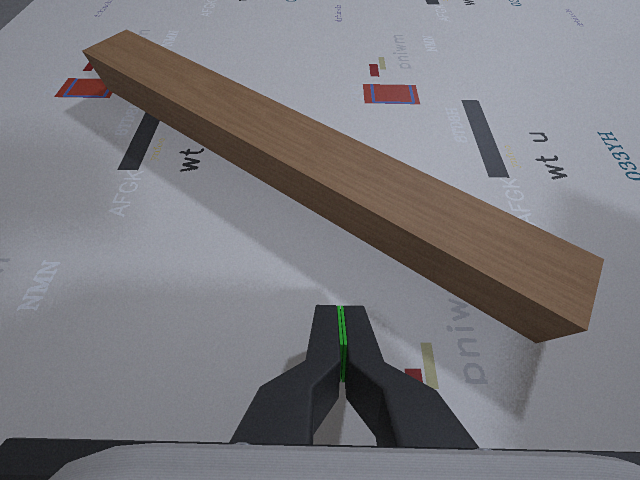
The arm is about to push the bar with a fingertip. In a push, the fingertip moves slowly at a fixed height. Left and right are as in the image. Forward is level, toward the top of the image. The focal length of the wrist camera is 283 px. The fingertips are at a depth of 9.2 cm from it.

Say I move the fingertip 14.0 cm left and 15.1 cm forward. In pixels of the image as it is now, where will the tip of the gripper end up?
(90, 58)

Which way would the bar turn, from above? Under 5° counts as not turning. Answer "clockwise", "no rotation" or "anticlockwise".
no rotation
